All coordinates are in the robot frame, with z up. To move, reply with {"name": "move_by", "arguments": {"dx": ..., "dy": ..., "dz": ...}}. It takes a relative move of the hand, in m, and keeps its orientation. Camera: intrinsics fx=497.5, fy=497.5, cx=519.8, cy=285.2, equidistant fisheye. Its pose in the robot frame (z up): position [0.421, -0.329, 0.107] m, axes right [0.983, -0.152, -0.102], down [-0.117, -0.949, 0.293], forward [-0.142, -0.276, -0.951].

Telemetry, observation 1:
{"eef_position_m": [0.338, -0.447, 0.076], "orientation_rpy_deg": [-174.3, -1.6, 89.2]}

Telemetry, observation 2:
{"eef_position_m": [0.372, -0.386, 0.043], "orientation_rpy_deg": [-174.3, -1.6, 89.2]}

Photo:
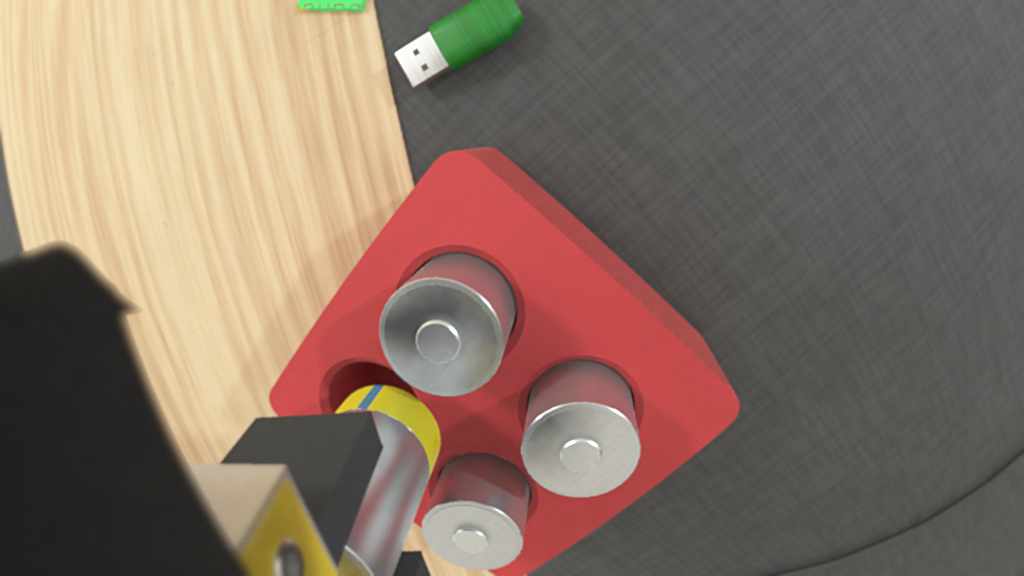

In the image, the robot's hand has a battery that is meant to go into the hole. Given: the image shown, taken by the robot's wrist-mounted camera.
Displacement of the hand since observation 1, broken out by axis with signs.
[0.034, 0.061, -0.033]
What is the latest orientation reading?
[-174.3, -1.6, 89.2]
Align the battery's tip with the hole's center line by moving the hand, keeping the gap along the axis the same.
{"name": "move_by", "arguments": {"dx": -0.010, "dy": 0.000, "dz": 0.000}}
